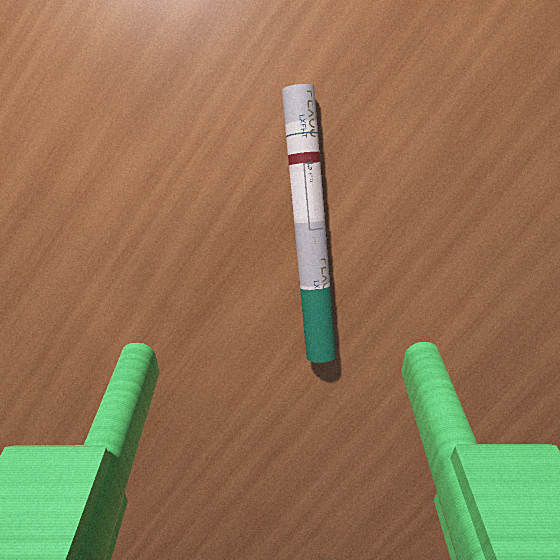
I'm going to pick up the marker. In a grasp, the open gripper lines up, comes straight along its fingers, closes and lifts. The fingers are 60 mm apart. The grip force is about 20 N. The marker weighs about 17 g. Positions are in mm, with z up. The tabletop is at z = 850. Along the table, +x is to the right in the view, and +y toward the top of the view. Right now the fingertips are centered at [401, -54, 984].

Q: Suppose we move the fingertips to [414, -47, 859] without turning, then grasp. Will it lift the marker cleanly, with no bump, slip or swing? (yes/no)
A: yes

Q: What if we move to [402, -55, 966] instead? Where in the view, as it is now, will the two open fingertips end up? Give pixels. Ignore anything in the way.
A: [179, 339] and [387, 338]

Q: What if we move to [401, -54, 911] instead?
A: [207, 294] and [353, 293]

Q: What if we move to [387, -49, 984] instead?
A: [101, 340] and [346, 339]

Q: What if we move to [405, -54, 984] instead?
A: [175, 359] and [419, 358]

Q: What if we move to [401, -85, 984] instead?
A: [164, 471] and [395, 471]

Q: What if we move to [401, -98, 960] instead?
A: [185, 461] and [373, 460]
